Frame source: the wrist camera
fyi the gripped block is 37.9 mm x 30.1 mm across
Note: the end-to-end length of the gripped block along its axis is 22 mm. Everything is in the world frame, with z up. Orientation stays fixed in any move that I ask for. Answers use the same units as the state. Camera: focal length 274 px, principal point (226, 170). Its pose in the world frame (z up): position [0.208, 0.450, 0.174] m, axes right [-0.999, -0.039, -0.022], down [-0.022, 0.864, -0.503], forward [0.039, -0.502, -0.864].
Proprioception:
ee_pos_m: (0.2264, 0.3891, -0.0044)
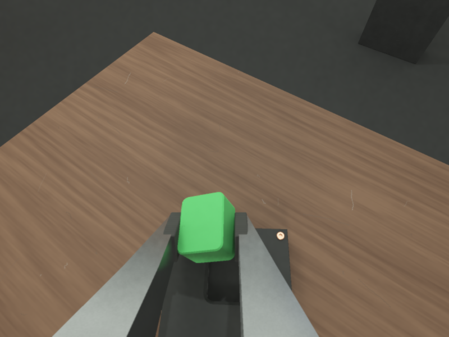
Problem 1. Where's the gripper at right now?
(0.2264, 0.3891, -0.0044)
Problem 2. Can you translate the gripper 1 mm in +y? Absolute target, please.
(0.2264, 0.3901, -0.0044)
